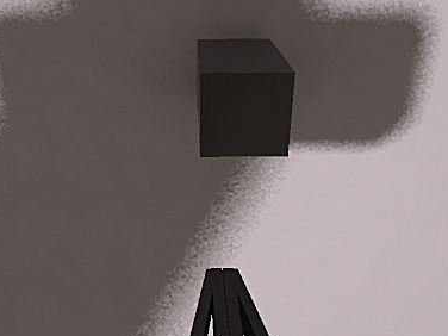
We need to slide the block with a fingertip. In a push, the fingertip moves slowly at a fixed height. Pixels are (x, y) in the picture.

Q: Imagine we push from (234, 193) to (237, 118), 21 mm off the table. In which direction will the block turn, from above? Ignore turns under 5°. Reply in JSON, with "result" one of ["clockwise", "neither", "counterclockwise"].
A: {"result": "neither"}

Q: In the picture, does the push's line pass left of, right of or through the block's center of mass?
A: Through it

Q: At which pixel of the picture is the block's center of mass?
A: (238, 92)

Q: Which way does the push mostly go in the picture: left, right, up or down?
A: up
